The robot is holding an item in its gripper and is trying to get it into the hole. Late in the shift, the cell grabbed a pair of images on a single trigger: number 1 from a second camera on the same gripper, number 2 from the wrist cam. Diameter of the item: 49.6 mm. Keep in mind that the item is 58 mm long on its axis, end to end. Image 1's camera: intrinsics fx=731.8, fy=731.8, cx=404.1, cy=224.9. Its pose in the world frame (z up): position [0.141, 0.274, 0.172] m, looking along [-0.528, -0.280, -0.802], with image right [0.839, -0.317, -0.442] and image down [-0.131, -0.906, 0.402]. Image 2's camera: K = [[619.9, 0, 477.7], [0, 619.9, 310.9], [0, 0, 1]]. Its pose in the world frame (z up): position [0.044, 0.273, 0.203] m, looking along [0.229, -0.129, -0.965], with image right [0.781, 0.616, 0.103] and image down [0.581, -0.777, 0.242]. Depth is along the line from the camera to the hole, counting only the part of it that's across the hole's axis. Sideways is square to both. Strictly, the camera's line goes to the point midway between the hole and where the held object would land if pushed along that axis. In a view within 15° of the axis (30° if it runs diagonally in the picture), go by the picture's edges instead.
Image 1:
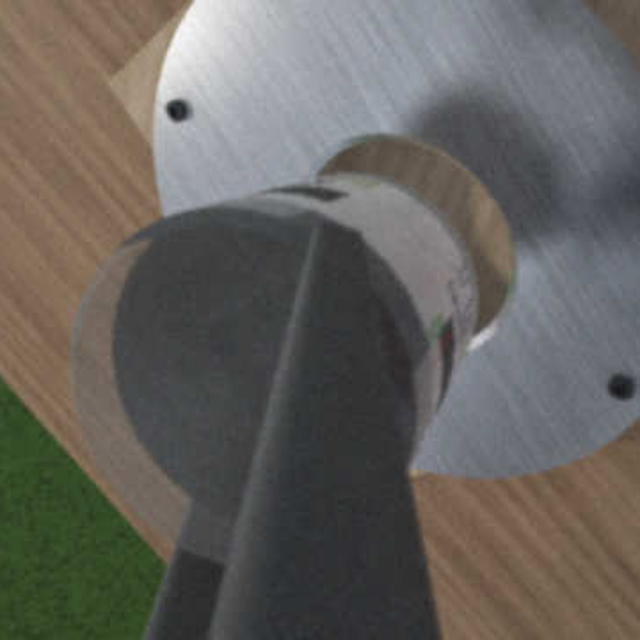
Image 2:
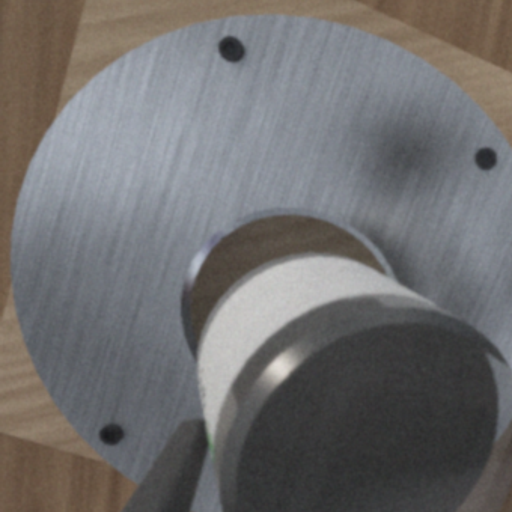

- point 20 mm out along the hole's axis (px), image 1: (358, 290)
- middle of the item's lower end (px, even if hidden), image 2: (312, 356)
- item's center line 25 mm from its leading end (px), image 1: (315, 328)
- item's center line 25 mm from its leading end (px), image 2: (339, 392)
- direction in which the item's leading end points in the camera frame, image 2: [-0.45, -0.23, 0.86]
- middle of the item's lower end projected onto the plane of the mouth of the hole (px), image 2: (329, 322)
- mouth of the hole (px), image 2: (294, 316)
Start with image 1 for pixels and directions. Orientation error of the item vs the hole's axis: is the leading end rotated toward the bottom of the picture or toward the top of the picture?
down
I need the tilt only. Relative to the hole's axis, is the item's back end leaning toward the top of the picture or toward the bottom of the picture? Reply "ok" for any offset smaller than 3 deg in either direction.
ok
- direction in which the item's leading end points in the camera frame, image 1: [0.24, -0.15, 0.96]
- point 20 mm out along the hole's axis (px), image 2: (279, 337)
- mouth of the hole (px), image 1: (398, 252)
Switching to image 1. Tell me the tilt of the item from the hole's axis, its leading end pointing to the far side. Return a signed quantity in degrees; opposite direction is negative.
21
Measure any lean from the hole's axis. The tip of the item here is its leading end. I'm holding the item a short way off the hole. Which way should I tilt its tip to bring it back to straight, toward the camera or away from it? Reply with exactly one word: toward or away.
toward
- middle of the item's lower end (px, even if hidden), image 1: (358, 293)
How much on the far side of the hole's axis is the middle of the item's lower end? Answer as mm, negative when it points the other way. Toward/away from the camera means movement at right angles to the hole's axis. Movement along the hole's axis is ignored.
-10
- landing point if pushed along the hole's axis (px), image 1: (422, 231)
